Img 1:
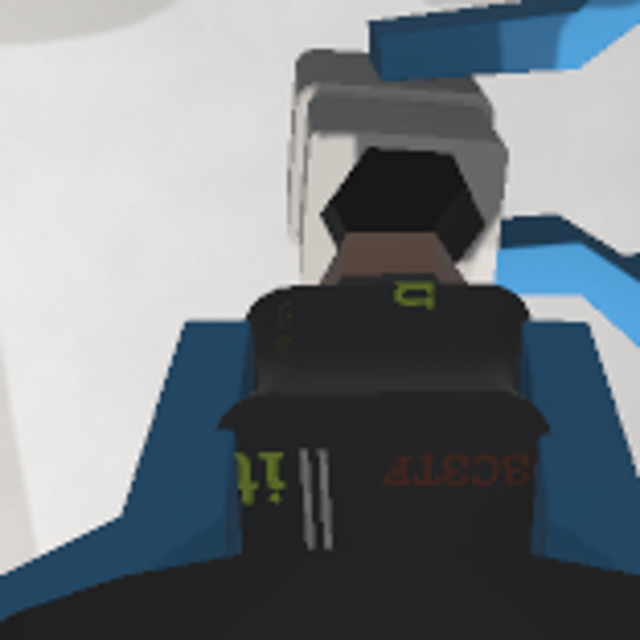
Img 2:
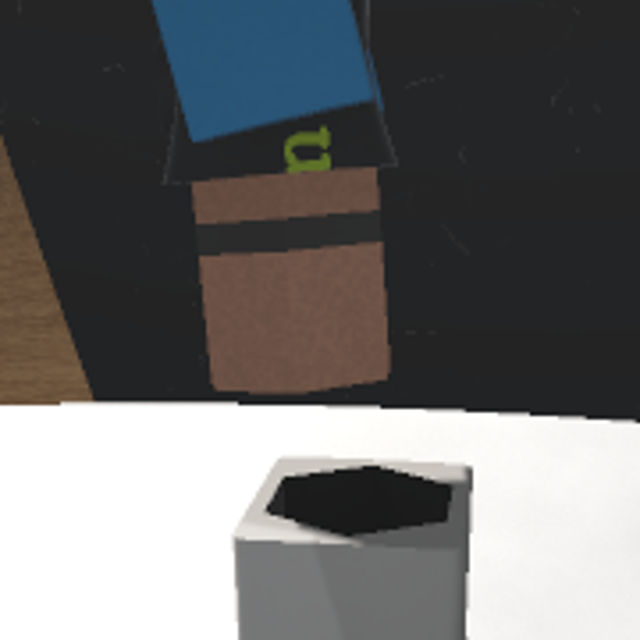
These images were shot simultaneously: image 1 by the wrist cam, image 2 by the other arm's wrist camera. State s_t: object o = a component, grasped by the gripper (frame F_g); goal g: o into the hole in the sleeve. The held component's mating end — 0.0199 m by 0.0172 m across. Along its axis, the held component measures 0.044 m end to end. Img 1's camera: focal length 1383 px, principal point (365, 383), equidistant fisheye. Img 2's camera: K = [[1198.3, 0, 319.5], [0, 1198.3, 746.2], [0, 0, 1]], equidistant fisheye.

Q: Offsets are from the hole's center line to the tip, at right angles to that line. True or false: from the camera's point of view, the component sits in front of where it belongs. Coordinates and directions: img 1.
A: False

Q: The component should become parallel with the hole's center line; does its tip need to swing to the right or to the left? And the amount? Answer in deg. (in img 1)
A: Left, 5.9 degrees

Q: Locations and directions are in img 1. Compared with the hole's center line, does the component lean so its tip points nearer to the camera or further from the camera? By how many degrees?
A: Nearer, 2.7 degrees

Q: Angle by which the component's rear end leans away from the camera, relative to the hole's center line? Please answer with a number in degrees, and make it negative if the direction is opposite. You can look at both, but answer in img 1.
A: 2.7

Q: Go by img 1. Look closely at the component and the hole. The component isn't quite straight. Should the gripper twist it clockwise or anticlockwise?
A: clockwise

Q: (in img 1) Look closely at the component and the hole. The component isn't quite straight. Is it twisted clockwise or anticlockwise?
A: anticlockwise

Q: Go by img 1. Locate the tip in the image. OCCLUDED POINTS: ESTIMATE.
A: (392, 296)

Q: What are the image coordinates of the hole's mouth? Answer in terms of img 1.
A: (403, 219)

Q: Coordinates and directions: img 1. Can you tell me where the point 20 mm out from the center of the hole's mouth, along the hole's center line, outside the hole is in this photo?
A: (417, 271)

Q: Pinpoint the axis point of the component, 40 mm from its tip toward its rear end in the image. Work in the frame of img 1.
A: (384, 472)

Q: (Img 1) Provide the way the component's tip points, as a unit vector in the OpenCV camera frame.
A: [0.04, -0.46, 0.89]

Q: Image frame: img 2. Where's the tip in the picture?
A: (304, 376)

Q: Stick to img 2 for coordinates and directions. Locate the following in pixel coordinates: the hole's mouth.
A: (361, 498)

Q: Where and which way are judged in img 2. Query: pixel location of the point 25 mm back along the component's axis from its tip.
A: (283, 130)

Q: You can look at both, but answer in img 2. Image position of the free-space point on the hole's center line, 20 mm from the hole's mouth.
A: (360, 306)

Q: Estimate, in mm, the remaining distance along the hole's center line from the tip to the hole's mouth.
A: 12.2 mm

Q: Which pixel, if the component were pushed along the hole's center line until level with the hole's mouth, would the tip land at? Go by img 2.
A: (306, 489)

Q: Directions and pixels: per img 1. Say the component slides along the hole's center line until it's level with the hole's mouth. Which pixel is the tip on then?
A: (385, 263)

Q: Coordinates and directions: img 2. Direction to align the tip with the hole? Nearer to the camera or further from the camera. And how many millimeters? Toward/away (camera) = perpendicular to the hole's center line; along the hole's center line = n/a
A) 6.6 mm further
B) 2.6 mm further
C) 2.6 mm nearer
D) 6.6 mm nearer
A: C

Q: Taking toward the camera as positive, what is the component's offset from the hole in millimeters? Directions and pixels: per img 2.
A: -2.6 mm
